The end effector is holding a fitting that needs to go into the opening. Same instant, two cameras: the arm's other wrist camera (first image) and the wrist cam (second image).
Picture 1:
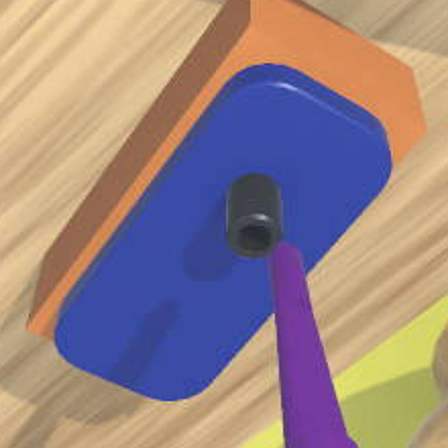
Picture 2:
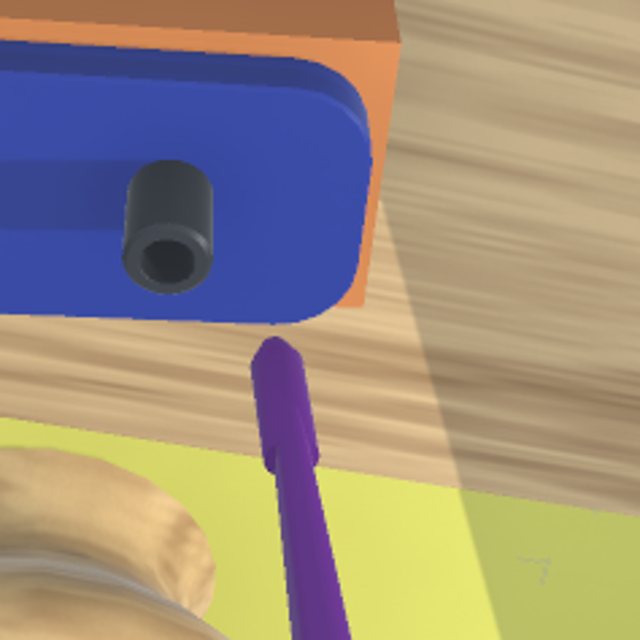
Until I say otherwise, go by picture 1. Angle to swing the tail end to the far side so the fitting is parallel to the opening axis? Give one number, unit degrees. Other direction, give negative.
+3
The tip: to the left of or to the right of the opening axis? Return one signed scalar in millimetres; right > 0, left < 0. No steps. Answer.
+3
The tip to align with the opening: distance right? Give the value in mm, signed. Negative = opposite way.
-3
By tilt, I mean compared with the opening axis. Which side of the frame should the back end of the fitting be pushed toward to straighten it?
Left
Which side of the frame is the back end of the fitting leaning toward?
Right
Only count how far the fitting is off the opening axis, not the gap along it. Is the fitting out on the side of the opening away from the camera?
No
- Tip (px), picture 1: [282, 248]
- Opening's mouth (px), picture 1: [254, 238]
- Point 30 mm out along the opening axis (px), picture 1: [254, 427]
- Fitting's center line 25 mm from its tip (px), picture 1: [311, 411]
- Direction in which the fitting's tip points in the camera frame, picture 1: [-0.16, -0.51, 0.85]
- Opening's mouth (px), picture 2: [167, 262]
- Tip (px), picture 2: [273, 345]
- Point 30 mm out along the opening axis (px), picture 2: [154, 557]
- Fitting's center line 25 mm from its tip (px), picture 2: [318, 630]
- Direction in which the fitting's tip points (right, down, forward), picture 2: [-0.15, -0.65, 0.74]
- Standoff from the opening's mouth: 11 mm
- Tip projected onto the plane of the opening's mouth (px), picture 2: [270, 252]
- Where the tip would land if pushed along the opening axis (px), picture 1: [280, 190]
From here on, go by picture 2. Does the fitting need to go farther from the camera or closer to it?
Farther from the camera, by 1 mm.
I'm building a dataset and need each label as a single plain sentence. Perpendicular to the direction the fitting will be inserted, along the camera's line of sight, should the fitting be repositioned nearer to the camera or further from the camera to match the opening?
It should be repositioned further from the camera.
